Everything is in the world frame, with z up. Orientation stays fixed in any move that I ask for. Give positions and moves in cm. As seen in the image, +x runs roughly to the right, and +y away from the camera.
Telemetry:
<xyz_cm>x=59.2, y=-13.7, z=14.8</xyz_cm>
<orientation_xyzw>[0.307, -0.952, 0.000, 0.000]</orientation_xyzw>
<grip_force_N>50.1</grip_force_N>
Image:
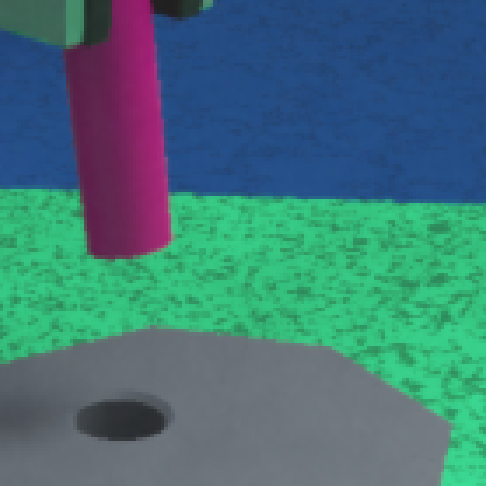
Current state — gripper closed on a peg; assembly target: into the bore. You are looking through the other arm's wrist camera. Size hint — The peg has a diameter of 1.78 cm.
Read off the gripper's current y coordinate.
-13.7 cm
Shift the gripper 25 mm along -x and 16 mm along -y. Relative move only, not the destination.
x=-2.5, y=-1.6, z=0.0
